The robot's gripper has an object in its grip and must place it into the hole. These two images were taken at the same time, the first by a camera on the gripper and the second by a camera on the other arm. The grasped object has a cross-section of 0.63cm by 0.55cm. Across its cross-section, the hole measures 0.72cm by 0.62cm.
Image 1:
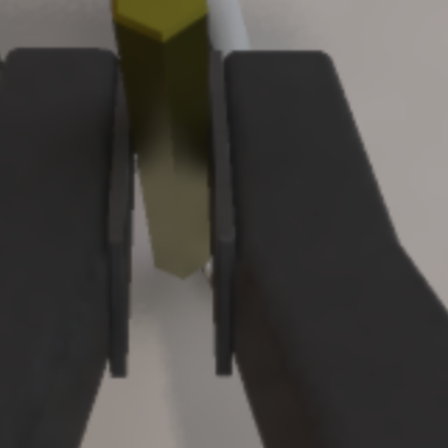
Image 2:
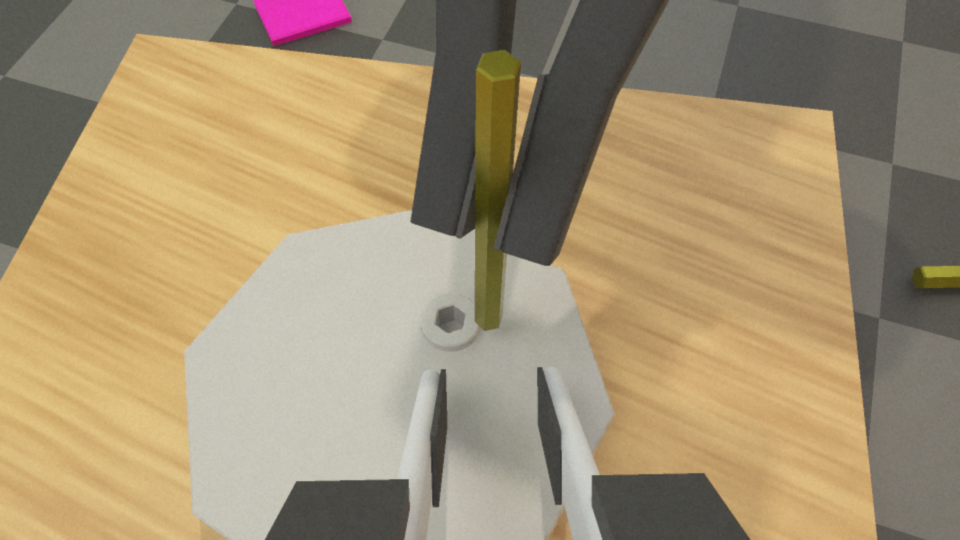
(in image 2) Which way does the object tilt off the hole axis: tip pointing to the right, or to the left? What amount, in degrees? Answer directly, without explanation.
1° left
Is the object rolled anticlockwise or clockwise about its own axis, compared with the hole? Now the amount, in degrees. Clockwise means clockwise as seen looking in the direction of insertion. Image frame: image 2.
7° clockwise
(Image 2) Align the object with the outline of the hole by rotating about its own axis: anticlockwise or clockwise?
anticlockwise
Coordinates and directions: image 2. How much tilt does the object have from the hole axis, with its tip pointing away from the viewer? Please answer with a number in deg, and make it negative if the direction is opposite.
0
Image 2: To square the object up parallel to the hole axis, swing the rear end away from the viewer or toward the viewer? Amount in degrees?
0°
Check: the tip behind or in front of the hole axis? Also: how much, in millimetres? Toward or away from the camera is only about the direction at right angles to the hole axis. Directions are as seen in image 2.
2.2 mm in front
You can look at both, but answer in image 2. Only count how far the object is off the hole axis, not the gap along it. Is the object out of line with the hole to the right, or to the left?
right
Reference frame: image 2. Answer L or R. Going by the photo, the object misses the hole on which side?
R
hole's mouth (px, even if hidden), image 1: (264, 243)
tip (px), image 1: (180, 249)
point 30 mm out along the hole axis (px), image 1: (279, 170)
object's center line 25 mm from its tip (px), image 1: (175, 191)
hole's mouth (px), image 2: (450, 318)
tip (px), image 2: (488, 319)
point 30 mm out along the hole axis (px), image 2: (445, 244)
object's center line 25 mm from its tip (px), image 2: (490, 258)
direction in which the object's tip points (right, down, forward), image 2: [-0.01, 0.52, 0.86]
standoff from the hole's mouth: 3.2 mm
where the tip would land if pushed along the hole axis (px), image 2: (488, 326)
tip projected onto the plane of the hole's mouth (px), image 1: (181, 255)
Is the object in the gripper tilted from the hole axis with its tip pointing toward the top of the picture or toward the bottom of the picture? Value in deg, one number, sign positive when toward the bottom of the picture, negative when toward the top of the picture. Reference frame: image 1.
0
